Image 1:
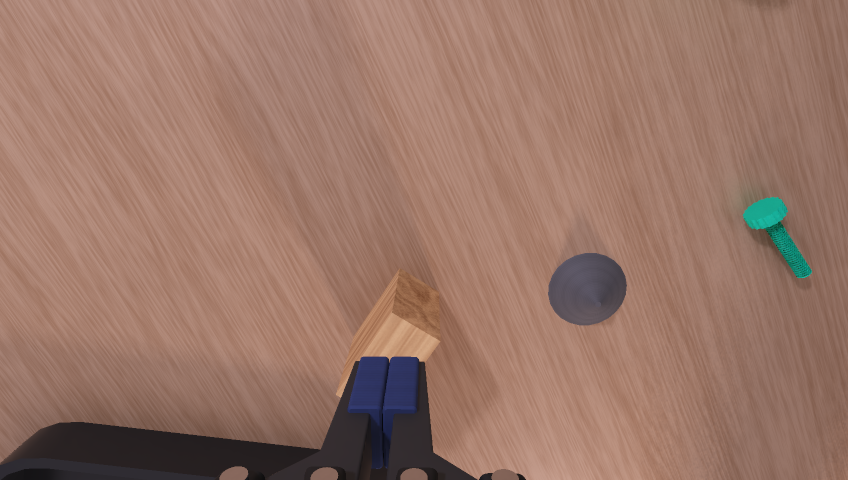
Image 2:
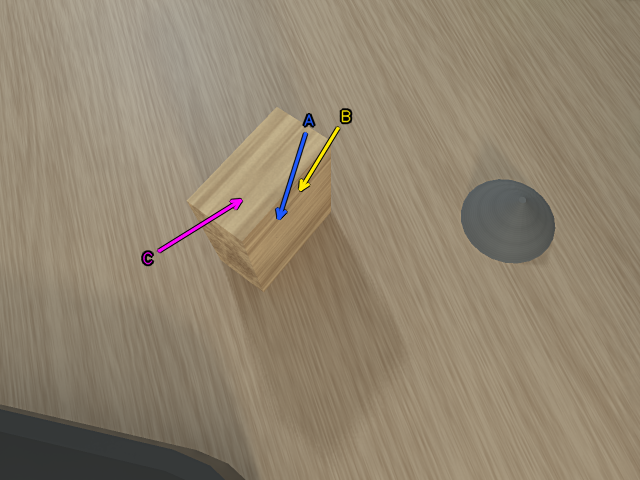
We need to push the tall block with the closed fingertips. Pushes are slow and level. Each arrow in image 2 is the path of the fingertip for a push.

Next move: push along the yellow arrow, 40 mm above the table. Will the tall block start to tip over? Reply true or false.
false
